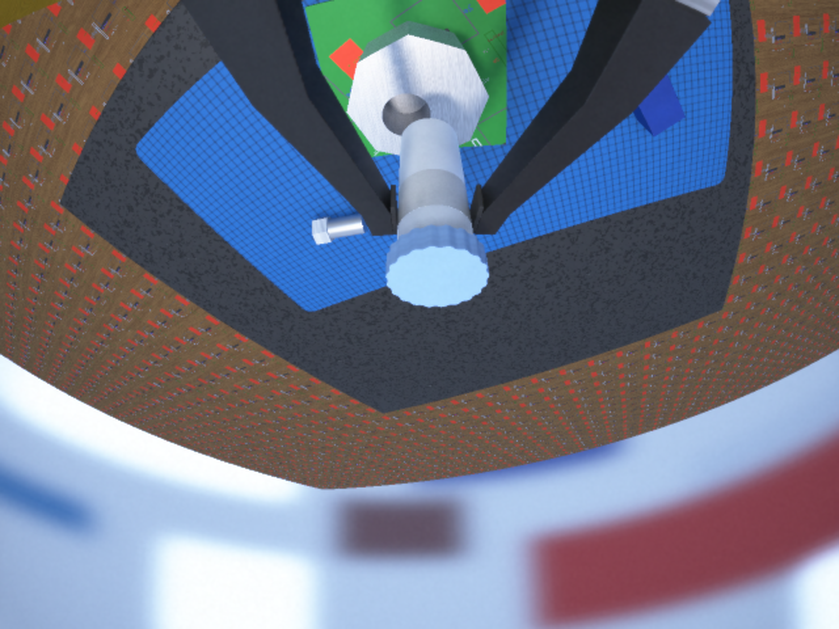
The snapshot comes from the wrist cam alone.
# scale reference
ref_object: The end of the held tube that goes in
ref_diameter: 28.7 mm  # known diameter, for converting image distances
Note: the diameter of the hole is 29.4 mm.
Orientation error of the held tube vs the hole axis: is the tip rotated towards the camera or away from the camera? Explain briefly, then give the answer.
If it were straight, the held tube would be seen about 27° from end-on
It's seen about 33° from end-on
Its rear end leans 33 - 27 = 6° away from the camera, so its tip points towards the camera
Answer: towards
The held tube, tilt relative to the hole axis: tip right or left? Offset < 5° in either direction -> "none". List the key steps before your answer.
Tip at [429, 141]
50 mm back along its center line: [433, 206]
If it were straight, that would be at [434, 197]
The difference has a component of 1.7 px left
At about 2.47 px/mm, that's 1.7 / 2.47 = 0.7 mm
Its rear end leans asin(0.7 / 50) = 1° that way, so its tip points right
Answer: none
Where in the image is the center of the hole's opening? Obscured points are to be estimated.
[406, 115]
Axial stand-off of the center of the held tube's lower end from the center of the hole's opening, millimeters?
41.7 mm
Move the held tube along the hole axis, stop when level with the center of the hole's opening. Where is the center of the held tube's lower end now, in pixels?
[425, 111]
